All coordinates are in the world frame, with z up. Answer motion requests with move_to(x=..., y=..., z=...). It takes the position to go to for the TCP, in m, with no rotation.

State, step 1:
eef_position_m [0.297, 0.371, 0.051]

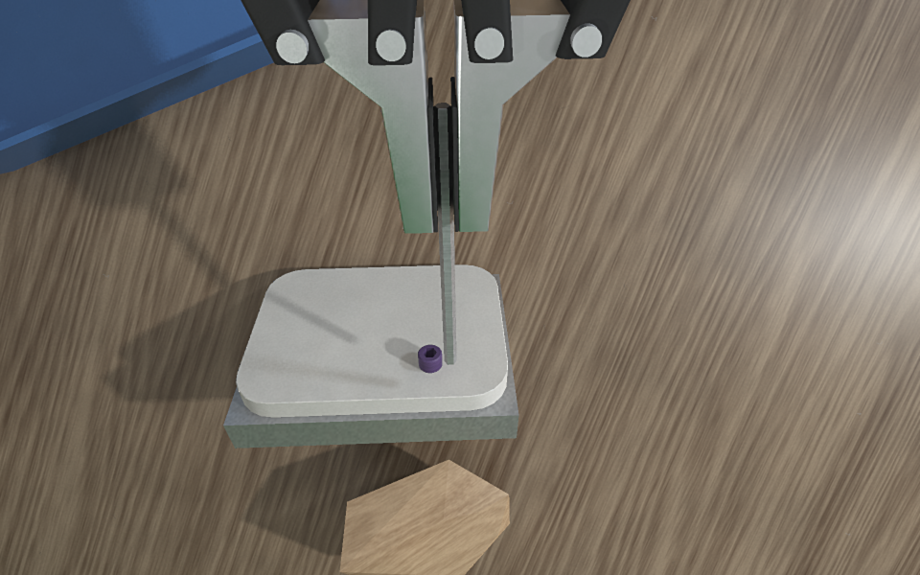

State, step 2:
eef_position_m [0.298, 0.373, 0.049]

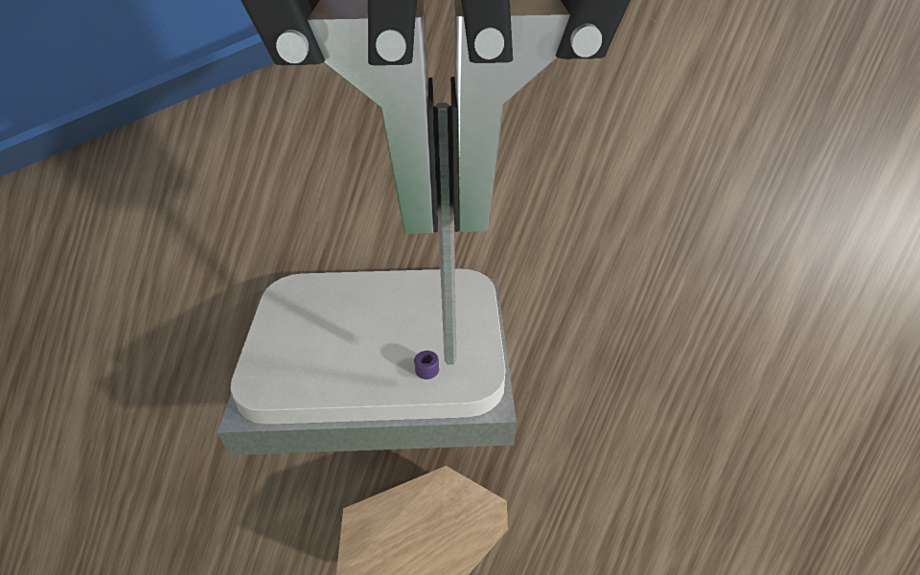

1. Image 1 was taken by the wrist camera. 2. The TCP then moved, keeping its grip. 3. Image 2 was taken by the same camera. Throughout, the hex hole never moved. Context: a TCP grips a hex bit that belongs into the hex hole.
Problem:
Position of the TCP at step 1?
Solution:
[0.297, 0.371, 0.051]
